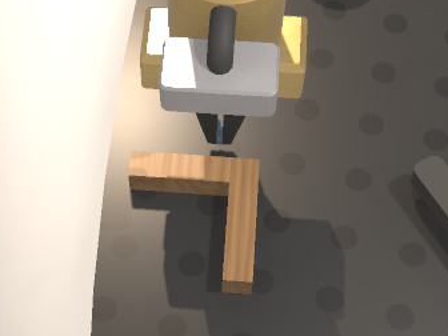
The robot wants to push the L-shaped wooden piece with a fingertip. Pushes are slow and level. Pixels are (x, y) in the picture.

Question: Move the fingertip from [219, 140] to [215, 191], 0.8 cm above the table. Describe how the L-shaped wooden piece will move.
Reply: It slides along with almost no turn.
